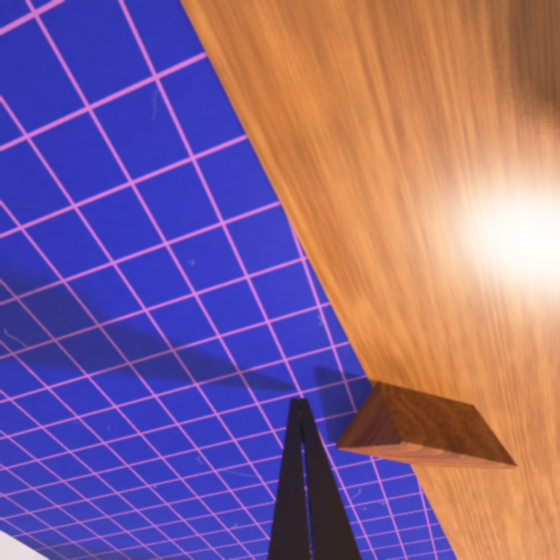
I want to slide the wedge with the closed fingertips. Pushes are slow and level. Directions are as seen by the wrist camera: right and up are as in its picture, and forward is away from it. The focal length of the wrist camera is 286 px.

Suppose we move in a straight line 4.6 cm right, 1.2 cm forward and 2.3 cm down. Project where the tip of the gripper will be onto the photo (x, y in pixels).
(380, 433)

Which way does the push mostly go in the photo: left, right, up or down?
right

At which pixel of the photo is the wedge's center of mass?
(417, 435)

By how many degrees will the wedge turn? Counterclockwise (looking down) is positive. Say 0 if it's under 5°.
18

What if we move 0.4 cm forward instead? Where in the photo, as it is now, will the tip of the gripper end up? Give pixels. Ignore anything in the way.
(298, 397)
